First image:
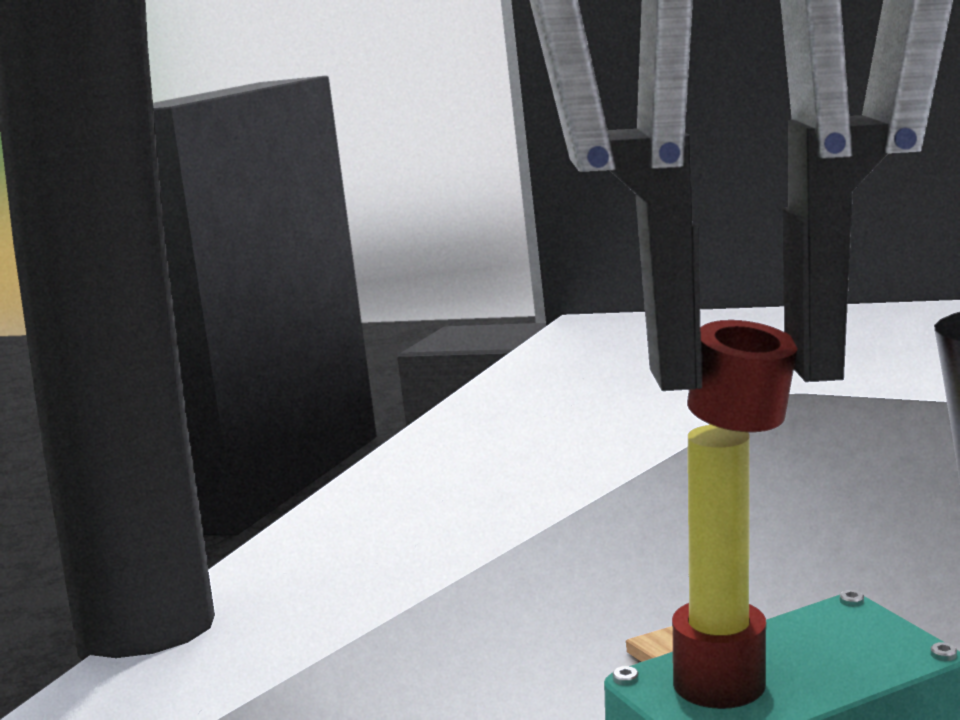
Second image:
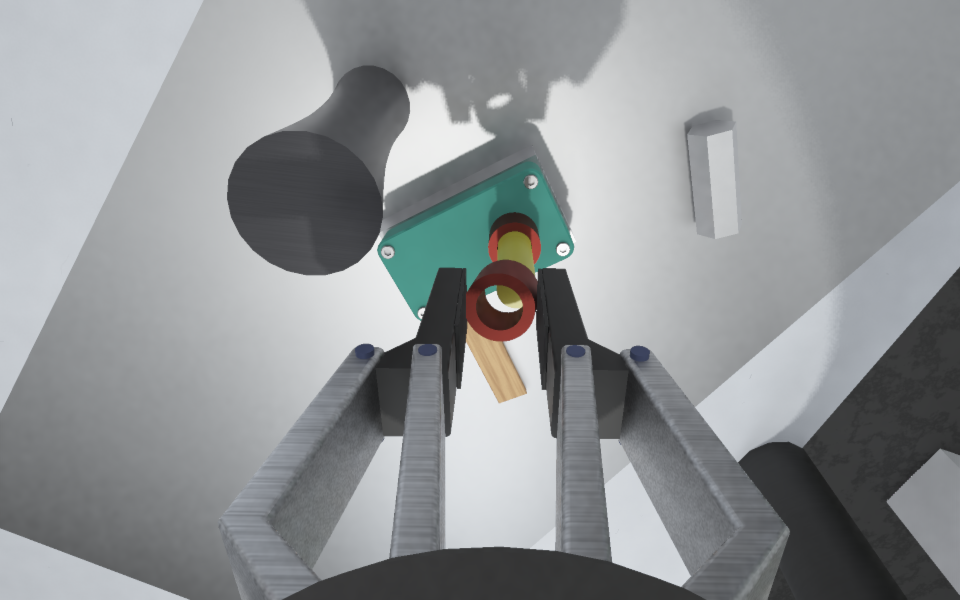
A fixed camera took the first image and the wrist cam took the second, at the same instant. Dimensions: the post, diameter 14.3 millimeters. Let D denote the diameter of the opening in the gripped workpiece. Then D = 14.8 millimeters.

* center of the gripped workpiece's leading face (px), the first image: (735, 410)
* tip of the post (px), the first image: (718, 435)
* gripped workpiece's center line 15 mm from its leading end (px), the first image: (745, 350)
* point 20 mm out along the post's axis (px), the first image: (718, 354)
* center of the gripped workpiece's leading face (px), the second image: (506, 291)
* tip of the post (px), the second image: (516, 289)
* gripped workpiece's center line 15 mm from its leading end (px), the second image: (500, 305)
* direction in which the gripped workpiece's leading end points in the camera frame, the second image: [0.16, -0.30, 0.94]
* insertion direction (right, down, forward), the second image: [0.03, -0.39, 0.92]
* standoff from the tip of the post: 7 mm
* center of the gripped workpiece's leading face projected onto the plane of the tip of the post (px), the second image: (506, 284)
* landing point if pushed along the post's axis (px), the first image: (735, 437)
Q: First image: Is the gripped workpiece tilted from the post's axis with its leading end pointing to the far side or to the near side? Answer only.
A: far side
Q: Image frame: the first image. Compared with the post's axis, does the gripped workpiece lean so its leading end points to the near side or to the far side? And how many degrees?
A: far side, 3 degrees
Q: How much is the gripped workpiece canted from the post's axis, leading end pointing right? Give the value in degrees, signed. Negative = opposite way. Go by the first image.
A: -8
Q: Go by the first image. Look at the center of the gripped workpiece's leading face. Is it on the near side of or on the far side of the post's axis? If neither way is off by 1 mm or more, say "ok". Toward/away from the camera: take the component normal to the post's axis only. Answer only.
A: near side
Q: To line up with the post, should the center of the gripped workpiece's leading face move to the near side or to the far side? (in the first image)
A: far side
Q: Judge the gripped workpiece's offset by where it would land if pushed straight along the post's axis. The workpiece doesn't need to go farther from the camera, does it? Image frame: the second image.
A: Yes, it does.
